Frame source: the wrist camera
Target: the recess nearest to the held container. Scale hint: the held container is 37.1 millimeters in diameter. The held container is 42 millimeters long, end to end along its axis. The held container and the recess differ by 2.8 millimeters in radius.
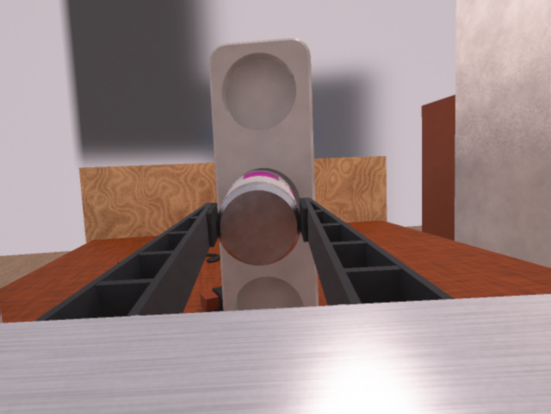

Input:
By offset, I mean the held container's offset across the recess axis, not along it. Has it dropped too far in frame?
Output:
No

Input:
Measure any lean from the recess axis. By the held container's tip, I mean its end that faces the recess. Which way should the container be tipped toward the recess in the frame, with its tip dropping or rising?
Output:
dropping

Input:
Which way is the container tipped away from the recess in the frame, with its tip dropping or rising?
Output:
rising

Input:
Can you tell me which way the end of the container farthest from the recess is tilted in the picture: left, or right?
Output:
Right
